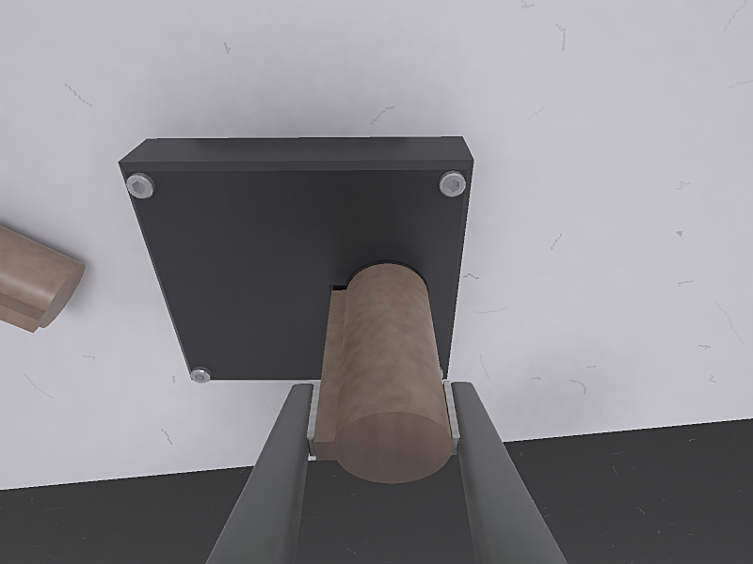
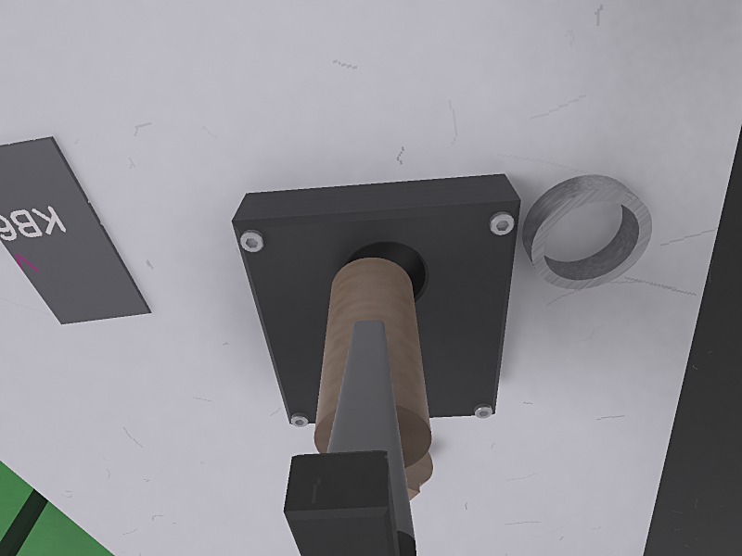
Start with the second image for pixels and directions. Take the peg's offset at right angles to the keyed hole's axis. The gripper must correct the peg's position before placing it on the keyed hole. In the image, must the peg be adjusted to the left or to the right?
To the right
